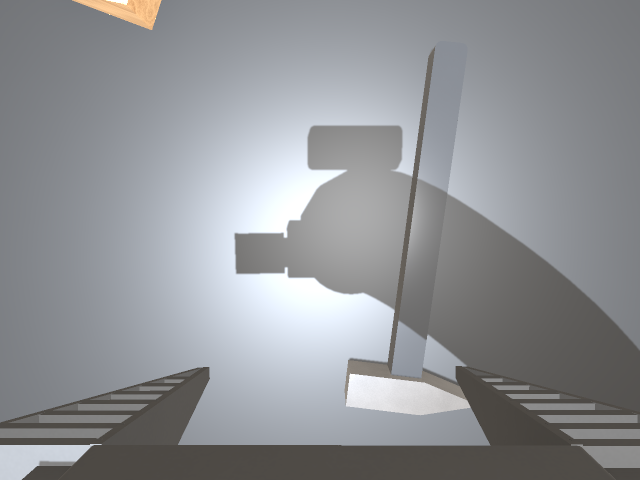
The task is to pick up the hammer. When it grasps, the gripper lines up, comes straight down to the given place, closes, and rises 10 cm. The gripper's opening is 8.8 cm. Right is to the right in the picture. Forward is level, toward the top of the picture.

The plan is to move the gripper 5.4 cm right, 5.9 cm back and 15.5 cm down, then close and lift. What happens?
It's held firmly, and lifts cleanly.

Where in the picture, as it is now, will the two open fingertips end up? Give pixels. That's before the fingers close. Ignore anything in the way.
(343, 361) and (458, 360)
